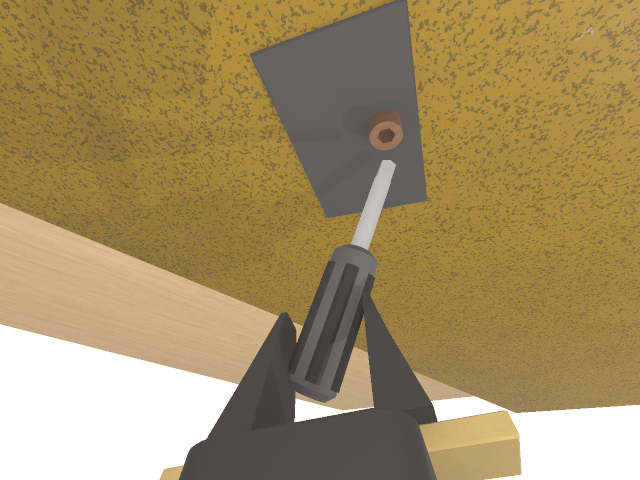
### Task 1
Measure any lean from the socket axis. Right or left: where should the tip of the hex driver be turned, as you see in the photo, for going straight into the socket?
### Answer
left
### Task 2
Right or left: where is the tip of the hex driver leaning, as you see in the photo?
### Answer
right
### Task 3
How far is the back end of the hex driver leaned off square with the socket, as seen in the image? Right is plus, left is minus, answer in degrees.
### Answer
-20°
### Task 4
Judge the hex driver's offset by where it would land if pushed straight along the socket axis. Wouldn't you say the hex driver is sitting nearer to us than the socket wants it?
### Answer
No
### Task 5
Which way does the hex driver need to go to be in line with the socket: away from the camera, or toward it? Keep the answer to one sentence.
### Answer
It needs to go toward the camera.
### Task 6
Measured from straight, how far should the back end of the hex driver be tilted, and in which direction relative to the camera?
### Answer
11°, toward the camera
